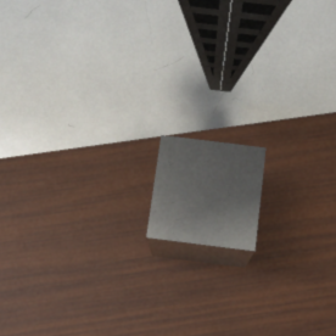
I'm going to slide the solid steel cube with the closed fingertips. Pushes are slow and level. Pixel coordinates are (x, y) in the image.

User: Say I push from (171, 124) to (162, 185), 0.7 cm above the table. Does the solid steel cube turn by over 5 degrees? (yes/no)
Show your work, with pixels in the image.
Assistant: In the image, it goes mostly down.
The center of mass is at (205, 205). Projected to the push's height, it's at (204, 213).
The push's line passes left of the center of mass.
Pushing down, left of the center of mass, turns it counterclockwise.
Answer: yes
